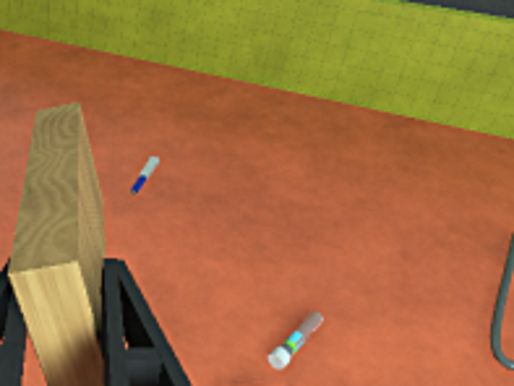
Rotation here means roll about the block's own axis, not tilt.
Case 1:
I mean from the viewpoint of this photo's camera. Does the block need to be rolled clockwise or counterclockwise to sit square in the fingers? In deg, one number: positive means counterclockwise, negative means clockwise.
-15
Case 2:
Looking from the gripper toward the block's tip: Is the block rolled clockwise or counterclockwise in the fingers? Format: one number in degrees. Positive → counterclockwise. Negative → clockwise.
+15
